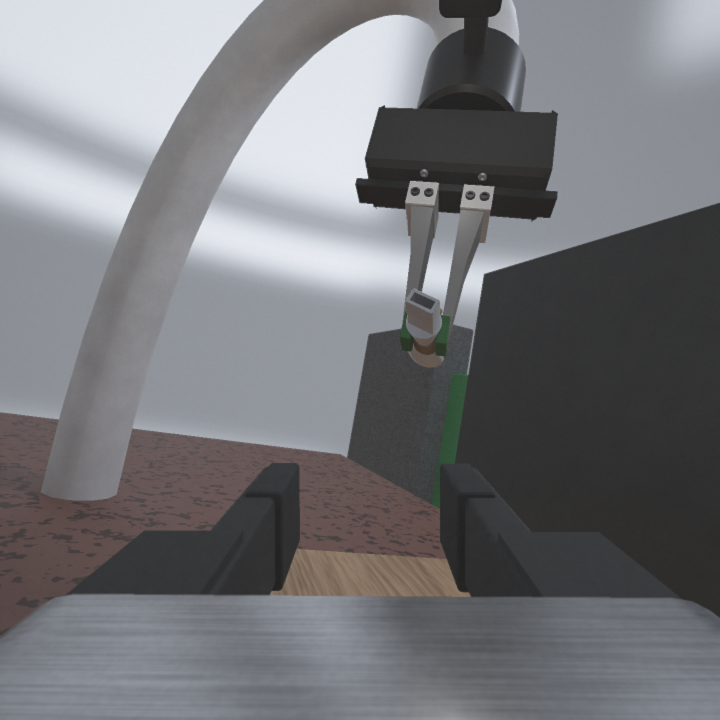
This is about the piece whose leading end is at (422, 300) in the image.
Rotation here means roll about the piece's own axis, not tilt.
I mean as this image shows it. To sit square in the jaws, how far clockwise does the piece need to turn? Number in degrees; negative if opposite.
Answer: -19
